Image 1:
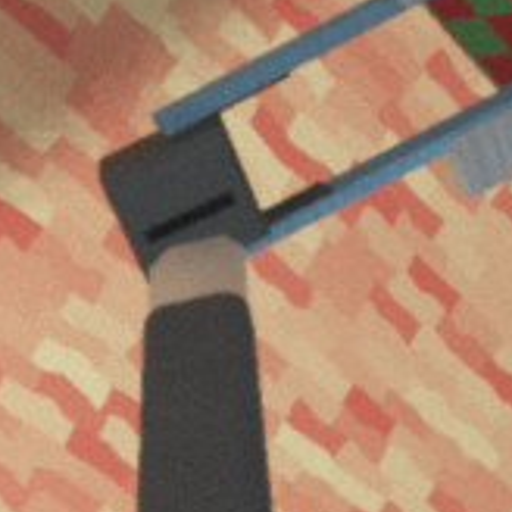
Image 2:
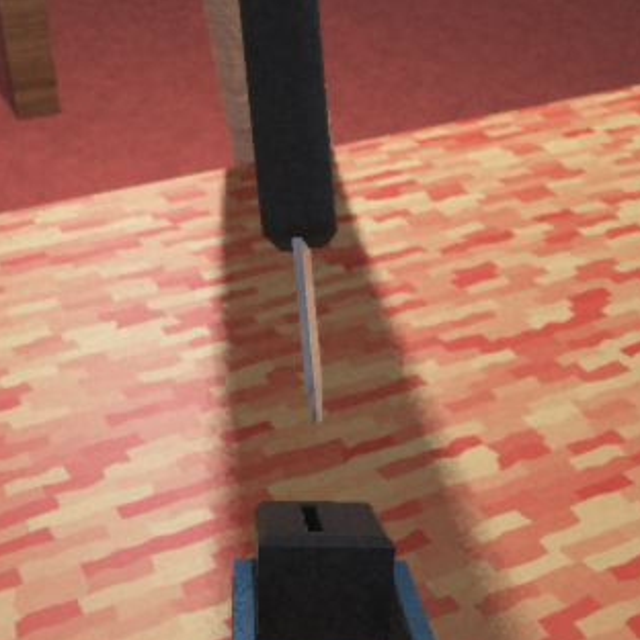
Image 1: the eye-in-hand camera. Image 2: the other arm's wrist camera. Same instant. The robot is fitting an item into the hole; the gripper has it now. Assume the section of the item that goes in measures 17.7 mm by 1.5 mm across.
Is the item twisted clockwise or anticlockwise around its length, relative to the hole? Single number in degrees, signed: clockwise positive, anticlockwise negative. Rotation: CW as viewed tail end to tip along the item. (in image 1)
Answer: 10
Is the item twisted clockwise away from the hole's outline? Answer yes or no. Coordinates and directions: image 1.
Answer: Yes
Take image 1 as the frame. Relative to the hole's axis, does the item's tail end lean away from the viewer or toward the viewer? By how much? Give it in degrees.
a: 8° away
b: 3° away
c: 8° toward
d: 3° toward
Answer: a
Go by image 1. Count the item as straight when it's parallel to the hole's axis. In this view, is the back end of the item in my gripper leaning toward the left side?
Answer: Yes
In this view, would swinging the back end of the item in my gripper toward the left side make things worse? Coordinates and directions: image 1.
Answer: Yes
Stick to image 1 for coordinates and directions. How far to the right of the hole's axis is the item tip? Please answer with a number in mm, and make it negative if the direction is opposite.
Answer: 0.0
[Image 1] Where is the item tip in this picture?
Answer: [196, 243]
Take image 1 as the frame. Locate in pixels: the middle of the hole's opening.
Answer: [189, 218]
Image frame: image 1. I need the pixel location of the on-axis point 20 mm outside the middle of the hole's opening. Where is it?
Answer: [197, 247]
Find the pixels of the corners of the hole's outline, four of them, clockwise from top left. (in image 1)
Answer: [144, 233], [230, 192], [235, 204], [149, 244]
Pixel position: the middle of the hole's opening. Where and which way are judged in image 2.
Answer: [311, 516]
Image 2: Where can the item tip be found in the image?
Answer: [317, 421]
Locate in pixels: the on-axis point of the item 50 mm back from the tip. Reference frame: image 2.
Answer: [291, 134]
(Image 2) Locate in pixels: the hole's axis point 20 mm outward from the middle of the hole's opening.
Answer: [316, 414]
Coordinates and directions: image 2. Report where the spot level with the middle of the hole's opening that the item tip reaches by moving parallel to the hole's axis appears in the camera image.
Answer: [313, 516]
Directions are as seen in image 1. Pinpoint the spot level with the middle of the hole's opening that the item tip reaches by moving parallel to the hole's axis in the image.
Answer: [189, 217]
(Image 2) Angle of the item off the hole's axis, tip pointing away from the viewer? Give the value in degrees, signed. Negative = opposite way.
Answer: -7
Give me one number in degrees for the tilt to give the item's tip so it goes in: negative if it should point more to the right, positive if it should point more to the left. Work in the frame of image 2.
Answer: +8°
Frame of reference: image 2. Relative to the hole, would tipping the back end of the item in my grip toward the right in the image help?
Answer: Yes
